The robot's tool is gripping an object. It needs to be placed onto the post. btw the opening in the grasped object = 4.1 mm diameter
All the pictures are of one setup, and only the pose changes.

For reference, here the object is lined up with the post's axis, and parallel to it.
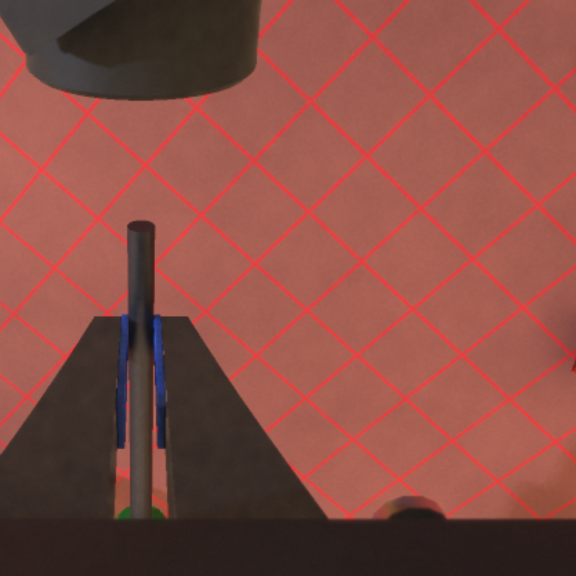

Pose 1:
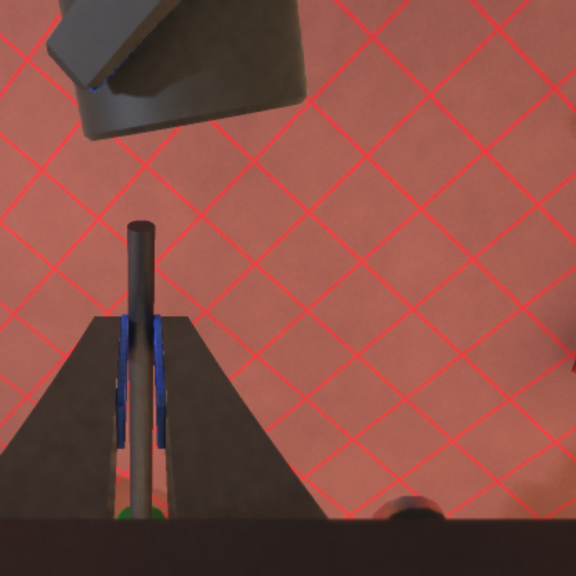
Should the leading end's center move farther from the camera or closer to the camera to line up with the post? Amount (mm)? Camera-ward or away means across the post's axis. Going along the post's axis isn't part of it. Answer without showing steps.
2.1 mm farther
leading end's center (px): (195, 122)
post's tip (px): (141, 226)
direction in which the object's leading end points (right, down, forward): [0.17, 0.95, 0.26]

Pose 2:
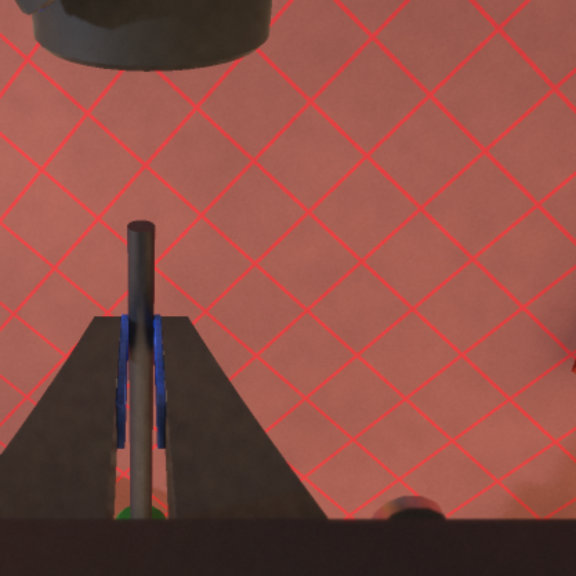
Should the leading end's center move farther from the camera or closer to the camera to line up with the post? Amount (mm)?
0.3 mm farther
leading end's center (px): (151, 36)
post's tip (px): (141, 226)
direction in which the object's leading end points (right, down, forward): [0.01, 0.81, 0.59]

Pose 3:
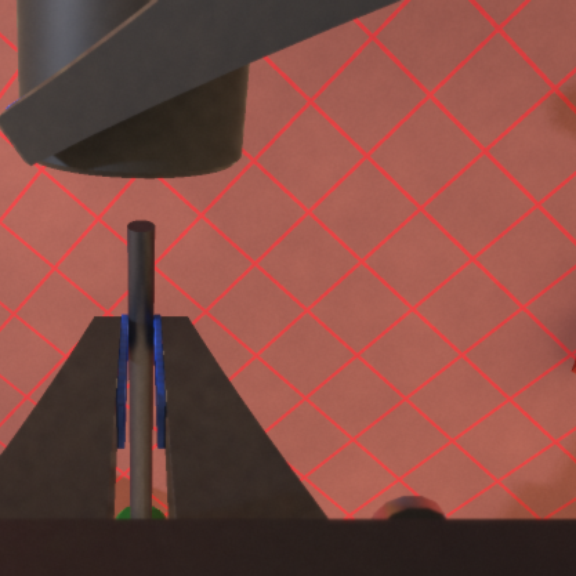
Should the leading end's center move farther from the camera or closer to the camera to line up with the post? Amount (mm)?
2.4 mm farther
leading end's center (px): (131, 155)
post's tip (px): (141, 226)
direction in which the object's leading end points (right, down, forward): [-0.04, 0.91, 0.41]

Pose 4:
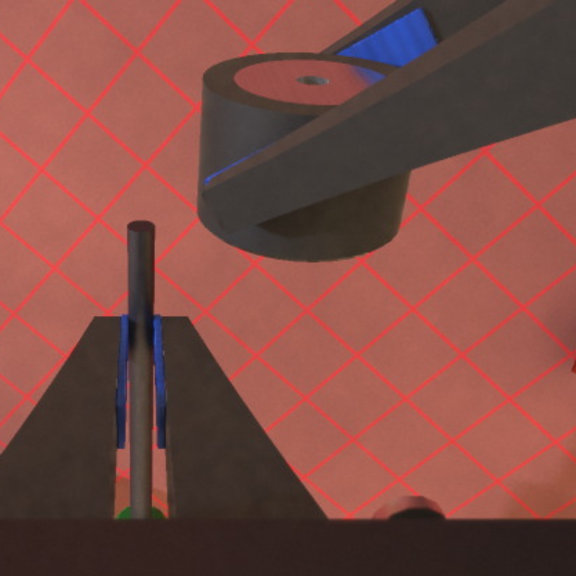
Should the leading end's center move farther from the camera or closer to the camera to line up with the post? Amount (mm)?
4.7 mm closer
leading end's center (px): (295, 217)
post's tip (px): (141, 226)
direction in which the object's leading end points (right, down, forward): [0.00, 0.83, 0.56]

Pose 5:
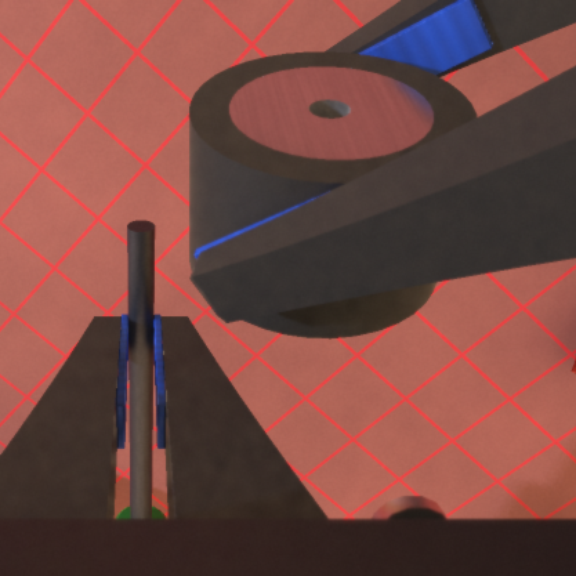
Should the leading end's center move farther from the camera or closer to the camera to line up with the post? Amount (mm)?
15.8 mm farther
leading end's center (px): (310, 261)
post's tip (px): (141, 226)
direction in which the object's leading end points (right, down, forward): [0.04, 0.74, 0.67]

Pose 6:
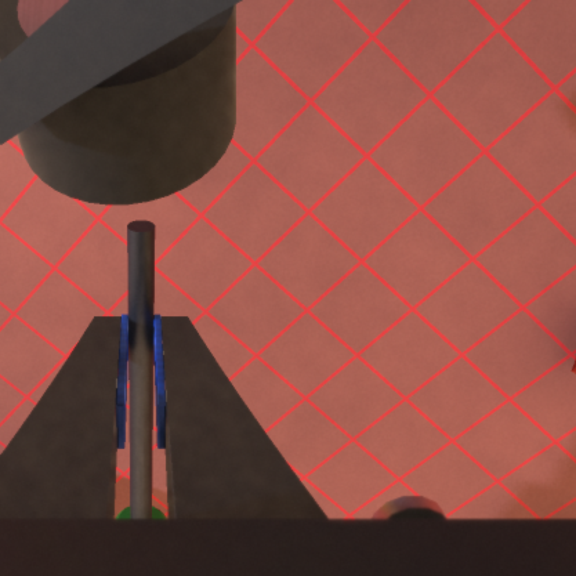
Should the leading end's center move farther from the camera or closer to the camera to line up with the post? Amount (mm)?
1.4 mm closer
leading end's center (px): (127, 125)
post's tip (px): (141, 226)
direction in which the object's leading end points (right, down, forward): [0.10, 0.50, 0.86]

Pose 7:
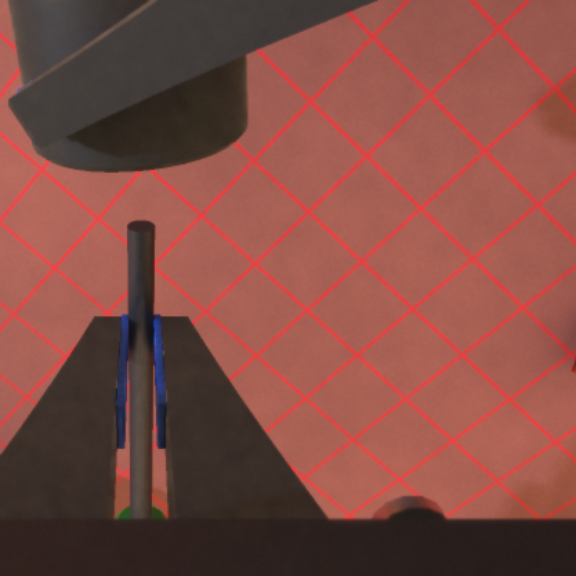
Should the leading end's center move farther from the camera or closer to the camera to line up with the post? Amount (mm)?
1.0 mm closer
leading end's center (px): (139, 135)
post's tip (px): (141, 226)
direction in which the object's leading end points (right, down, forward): [0.09, 0.85, 0.53]
